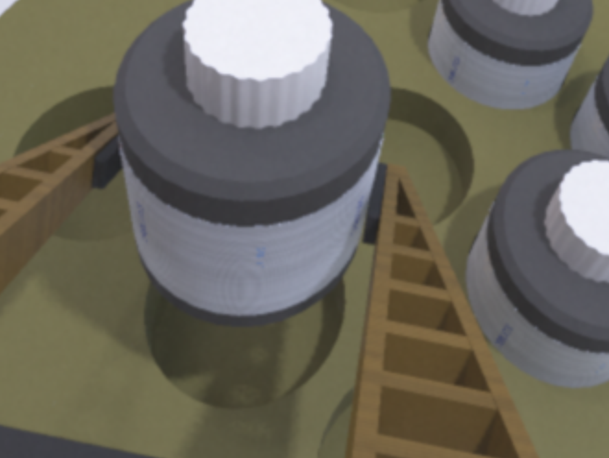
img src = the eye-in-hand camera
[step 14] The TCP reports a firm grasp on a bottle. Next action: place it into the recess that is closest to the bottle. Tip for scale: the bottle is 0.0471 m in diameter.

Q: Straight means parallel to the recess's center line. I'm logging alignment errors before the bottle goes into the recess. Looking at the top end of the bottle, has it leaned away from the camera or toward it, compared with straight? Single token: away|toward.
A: away
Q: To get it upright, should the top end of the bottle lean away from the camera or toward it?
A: toward
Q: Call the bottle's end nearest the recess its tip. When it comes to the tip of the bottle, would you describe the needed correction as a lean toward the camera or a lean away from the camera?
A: Away
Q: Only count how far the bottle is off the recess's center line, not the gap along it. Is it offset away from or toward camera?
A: Away
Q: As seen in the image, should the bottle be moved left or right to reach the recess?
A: Left
